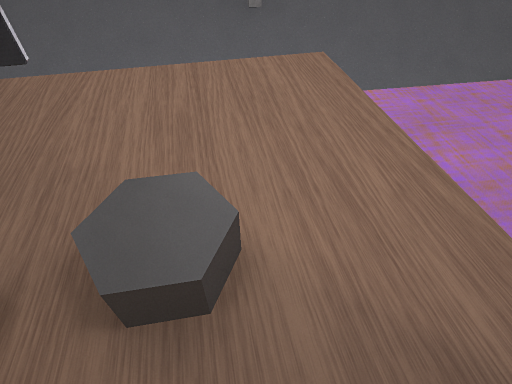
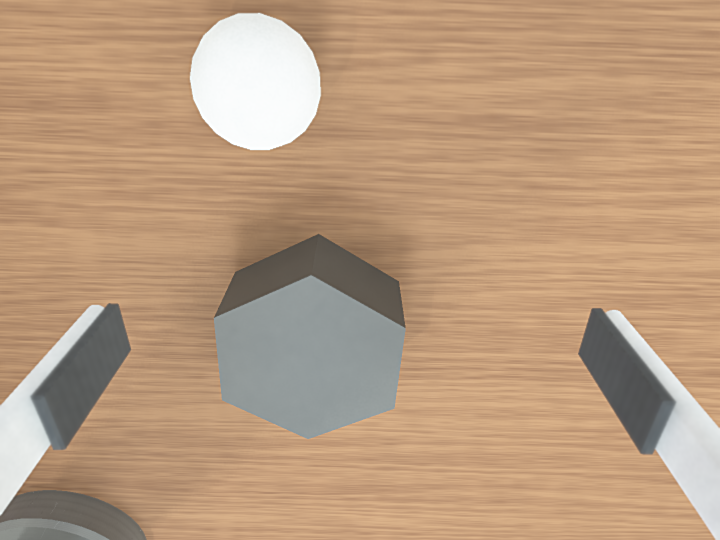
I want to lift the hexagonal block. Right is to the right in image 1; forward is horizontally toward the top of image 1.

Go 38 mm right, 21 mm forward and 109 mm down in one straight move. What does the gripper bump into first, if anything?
The hexagonal block
